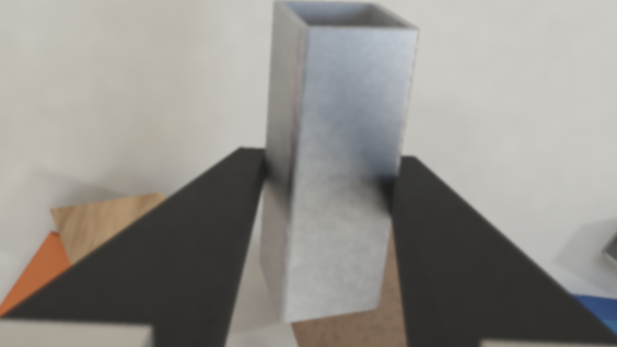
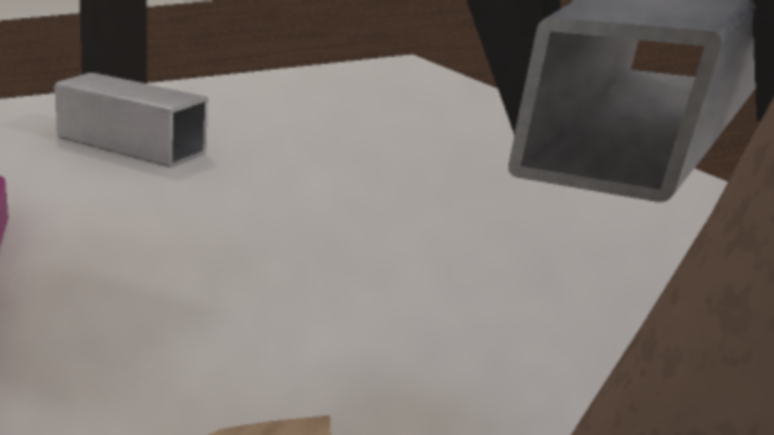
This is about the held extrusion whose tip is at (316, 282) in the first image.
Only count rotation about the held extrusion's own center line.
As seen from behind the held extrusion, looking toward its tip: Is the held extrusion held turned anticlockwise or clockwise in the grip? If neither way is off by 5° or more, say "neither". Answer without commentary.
Anticlockwise
